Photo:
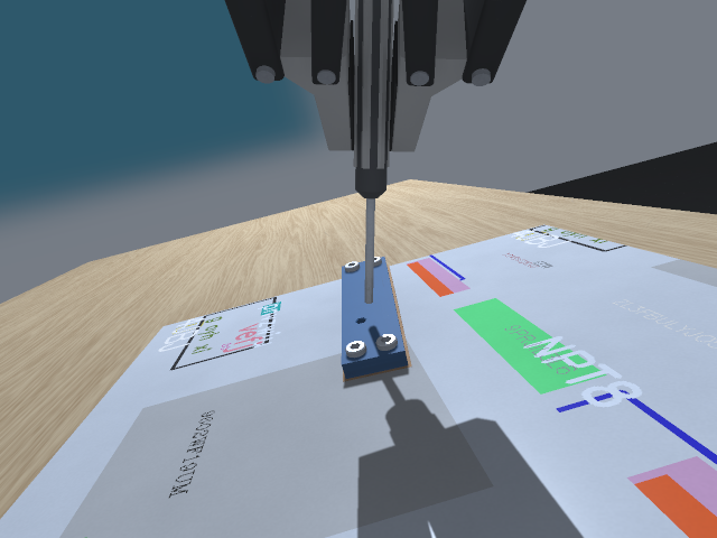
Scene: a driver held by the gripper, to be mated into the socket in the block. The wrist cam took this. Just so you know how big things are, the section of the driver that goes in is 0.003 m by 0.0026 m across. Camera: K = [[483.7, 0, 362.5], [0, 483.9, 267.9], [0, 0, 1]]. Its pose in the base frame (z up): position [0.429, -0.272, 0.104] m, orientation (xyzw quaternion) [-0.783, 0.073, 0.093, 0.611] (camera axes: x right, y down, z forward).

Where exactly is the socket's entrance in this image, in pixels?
[360, 320]
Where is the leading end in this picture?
[368, 302]
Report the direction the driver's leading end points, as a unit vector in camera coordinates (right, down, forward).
[-0.01, 0.95, 0.31]
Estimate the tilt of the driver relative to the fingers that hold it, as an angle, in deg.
53
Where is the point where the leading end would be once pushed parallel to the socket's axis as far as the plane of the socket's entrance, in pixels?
[372, 317]
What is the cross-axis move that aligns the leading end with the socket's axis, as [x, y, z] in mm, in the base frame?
[-4.4, -0.1, 0.0]
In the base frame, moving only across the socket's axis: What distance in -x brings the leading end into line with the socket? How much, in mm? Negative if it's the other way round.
+4.4
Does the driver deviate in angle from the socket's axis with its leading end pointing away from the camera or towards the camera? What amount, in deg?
5° towards
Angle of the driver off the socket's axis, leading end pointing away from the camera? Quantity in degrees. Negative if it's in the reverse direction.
-5
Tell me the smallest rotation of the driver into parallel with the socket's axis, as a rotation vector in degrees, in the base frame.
[6, -14, -2]
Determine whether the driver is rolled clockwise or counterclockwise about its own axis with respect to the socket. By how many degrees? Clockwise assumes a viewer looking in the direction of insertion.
Unclear from this view: somewhere between 14° clockwise and 48° counterclockwise. A closer look or another angle would help.
